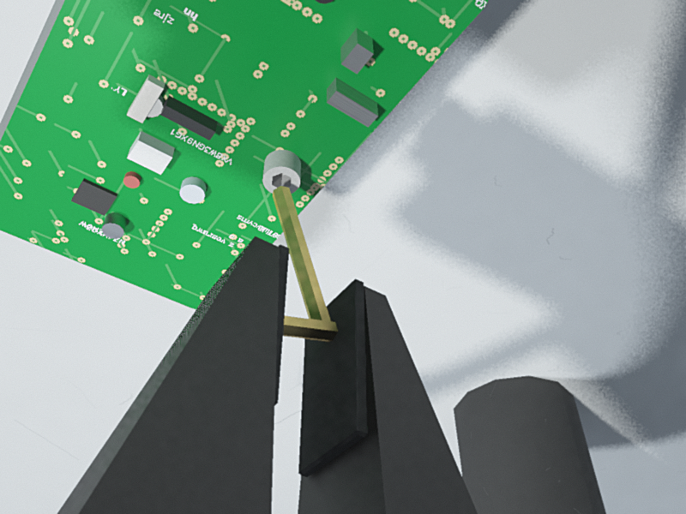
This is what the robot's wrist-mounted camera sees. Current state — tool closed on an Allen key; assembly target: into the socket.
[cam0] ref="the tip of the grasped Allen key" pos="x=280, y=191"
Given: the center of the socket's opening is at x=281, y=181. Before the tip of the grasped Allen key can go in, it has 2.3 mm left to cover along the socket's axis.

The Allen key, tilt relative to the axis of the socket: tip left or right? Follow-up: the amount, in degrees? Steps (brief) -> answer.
Tip at x=280, y=191
30 mm back along its center line: x=316, y=311
If it were straight, that would be at x=272, y=301
The difference has a component of 45.5 px right
At about 5.57 px/mm, that's 45.5 / 5.57 = 8.2 mm
Its back end leans asin(8.2 / 30) = 16° that way, so its tip points left
Answer: 16° left
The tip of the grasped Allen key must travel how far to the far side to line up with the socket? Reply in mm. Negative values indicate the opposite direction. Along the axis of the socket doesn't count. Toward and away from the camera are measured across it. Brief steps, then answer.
Tip at x=280, y=191, socket at x=281, y=181
Gap along the axis ≈ 2.3 mm
Pushed straight in, it lands at x=281, y=184
Its miss has a component of 2.7 px to the far side
Scale that way ≈ 3.71 px/mm
Offset = 2.7 / 3.71 = 0.7 mm
Answer: -0.7
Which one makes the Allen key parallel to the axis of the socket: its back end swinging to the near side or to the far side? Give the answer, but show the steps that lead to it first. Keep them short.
If it were straight, the Allen key would be seen about 41° from end-on
It's seen about 49° from end-on
Its back end leans 49 - 41 = 8° to the far side, so its tip points to the near side
Answer: near side
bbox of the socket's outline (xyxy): [271, 173, 291, 189]
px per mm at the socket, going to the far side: 3.7
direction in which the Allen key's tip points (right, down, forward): [-0.27, -0.78, 0.56]
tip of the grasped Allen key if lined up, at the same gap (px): x=281, y=188
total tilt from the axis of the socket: 17°
